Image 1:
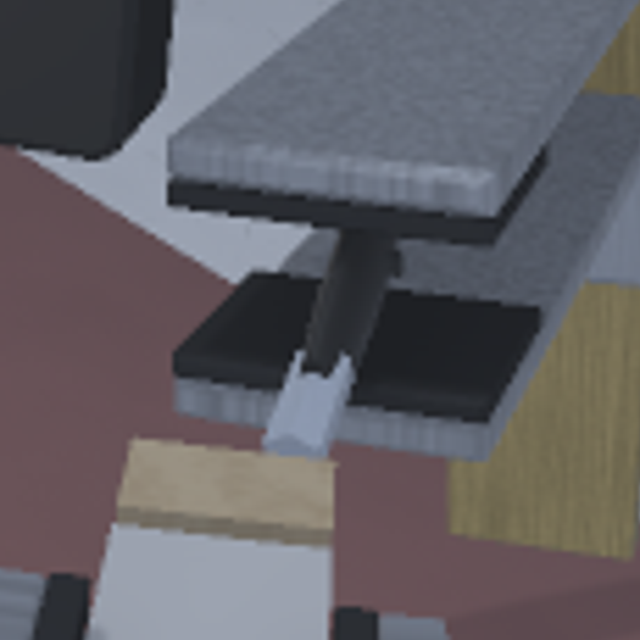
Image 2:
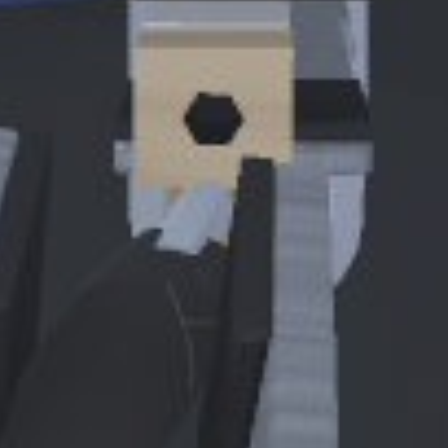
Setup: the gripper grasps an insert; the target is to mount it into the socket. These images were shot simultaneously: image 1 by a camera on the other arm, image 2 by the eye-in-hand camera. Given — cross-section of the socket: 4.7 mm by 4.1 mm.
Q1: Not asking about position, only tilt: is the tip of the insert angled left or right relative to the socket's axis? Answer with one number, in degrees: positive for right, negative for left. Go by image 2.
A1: 11
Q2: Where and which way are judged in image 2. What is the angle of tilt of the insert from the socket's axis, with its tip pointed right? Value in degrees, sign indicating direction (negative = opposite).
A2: 11
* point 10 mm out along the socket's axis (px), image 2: [208, 159]
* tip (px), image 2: [208, 202]
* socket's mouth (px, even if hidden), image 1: [224, 537]
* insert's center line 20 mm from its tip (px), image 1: [360, 267]
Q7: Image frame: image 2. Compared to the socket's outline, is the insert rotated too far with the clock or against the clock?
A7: with
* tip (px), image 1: [291, 458]
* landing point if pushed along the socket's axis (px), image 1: [284, 544]
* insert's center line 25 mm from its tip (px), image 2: [94, 411]
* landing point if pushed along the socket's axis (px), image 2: [212, 161]
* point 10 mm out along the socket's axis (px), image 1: [236, 447]
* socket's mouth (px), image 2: [213, 119]
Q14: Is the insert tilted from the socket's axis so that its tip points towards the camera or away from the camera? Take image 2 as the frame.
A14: towards
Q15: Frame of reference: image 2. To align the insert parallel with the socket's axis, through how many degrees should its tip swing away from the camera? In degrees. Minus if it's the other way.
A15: 12
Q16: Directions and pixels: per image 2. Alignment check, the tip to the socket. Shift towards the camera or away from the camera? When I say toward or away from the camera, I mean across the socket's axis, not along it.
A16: towards
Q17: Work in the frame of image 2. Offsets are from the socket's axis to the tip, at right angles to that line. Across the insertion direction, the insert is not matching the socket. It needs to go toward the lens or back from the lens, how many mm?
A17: Toward the lens, 3.3 mm.
